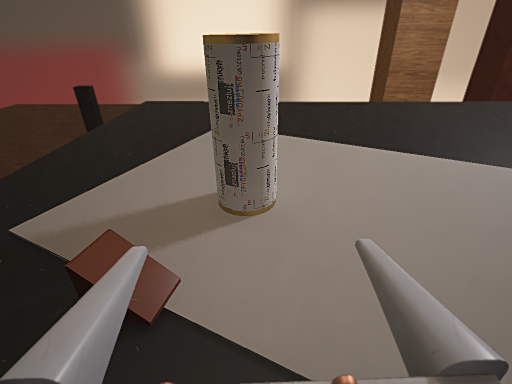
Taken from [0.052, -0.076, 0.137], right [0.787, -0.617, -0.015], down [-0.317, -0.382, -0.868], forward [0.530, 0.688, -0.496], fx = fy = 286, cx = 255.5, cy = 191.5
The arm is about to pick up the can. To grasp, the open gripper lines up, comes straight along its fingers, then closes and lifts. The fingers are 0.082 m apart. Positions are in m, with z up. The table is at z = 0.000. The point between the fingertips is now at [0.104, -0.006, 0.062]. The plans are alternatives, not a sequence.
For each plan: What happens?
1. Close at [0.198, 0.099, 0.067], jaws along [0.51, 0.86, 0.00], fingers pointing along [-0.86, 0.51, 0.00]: It slips out as the fingers close.
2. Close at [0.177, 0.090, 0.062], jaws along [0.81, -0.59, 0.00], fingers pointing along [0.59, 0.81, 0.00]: A finger catches its edge, and pushes it aside.
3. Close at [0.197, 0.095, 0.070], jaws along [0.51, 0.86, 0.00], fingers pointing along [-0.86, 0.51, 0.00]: It slips out as the fingers close.
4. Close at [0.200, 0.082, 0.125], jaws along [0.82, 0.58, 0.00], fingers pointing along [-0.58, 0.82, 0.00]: The fingers miss it, and close on air.
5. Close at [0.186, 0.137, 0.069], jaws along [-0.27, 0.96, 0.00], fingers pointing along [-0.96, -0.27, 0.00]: A finger hits the can on the way in.
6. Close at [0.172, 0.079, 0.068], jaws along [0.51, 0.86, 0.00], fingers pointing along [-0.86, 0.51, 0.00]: A finger hits the can on the way in.
